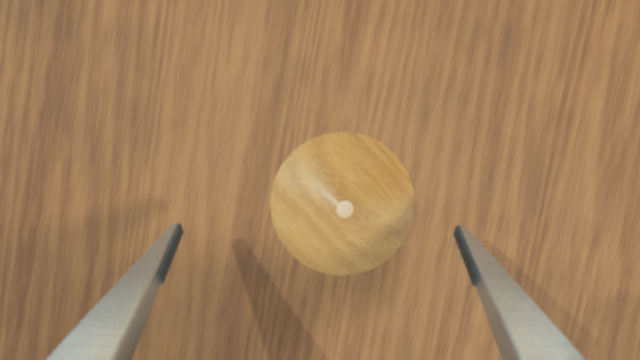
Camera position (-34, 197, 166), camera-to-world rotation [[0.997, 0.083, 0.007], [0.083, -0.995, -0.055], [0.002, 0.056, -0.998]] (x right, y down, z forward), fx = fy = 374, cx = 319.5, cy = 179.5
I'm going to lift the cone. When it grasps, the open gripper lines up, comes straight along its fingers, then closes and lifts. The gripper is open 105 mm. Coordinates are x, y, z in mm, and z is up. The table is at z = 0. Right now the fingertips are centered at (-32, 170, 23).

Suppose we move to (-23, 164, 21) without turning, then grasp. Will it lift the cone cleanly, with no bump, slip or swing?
No.
